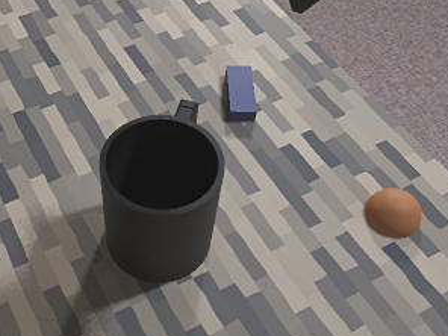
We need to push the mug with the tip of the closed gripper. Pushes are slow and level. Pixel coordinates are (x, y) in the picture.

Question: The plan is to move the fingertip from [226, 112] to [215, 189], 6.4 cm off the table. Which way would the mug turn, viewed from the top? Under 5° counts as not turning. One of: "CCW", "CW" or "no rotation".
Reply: CW
